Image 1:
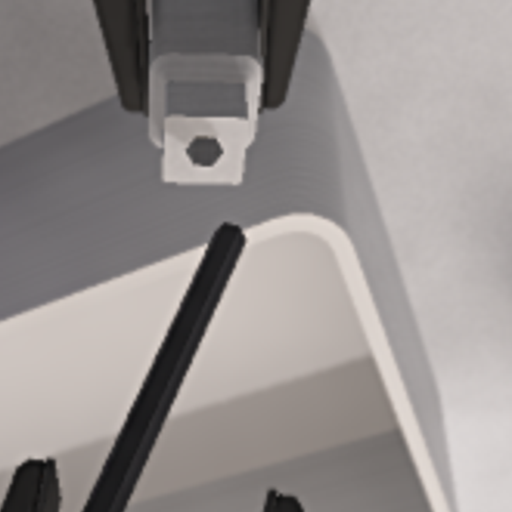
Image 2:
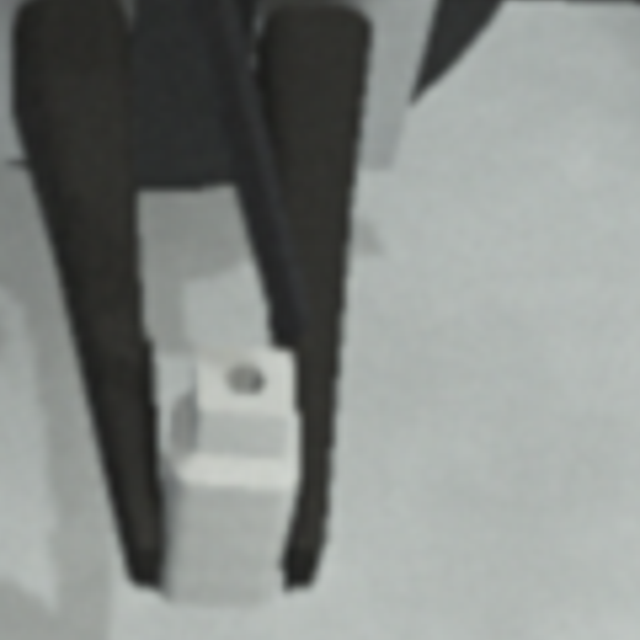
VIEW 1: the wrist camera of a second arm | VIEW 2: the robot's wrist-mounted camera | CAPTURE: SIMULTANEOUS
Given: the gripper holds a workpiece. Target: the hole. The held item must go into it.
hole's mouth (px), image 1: [204, 151]
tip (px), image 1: [231, 234]
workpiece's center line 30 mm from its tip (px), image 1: [115, 485]
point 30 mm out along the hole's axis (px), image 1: [208, 403]
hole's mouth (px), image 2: [245, 380]
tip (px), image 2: [293, 326]
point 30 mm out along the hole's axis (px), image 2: [302, 35]
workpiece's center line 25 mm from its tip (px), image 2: [217, 33]
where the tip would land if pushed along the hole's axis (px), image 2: [278, 404]
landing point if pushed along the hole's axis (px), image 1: [229, 174]
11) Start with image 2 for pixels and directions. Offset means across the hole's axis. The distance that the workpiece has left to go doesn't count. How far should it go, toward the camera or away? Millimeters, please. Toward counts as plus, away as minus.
-2.1 mm
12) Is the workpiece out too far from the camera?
No
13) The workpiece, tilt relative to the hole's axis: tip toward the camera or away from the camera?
away
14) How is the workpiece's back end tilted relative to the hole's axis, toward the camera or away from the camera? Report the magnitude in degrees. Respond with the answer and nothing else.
toward, 4°
